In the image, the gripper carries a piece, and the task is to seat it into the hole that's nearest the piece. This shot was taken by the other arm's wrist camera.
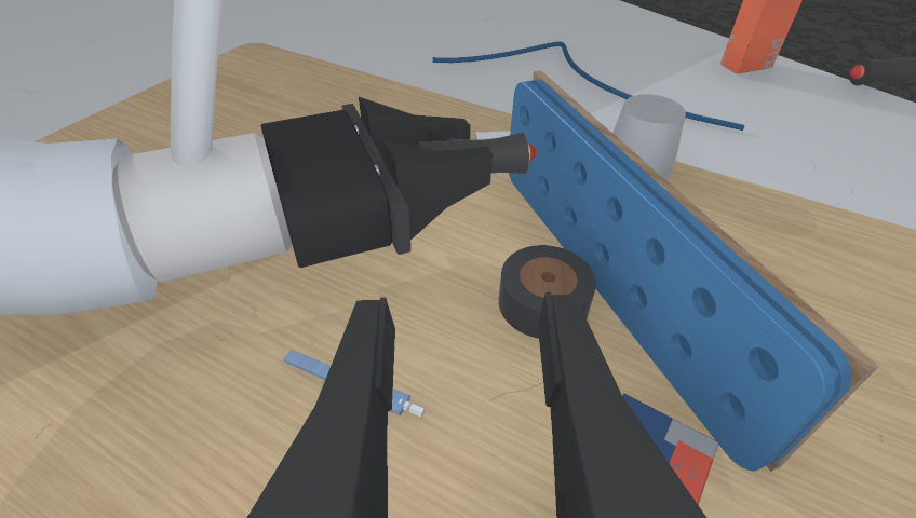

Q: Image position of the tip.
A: (535, 151)

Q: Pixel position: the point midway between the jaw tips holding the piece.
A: (478, 150)

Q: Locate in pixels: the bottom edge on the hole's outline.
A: (552, 153)

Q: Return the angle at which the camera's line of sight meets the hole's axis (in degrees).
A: 62

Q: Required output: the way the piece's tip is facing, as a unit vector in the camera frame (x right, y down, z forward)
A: [0.98, -0.12, 0.16]

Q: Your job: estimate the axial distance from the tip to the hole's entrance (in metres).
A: 0.008

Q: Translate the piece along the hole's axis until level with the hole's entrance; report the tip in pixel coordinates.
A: (550, 148)

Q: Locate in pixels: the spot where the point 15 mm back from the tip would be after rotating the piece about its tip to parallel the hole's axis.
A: (507, 158)

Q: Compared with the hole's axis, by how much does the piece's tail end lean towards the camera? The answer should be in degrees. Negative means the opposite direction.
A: -8

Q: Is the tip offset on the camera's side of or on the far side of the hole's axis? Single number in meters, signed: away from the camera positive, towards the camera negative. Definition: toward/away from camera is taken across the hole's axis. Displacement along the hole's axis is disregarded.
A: 0.000

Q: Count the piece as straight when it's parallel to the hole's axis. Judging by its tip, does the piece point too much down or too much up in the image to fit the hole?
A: down

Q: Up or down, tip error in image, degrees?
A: Down 6°
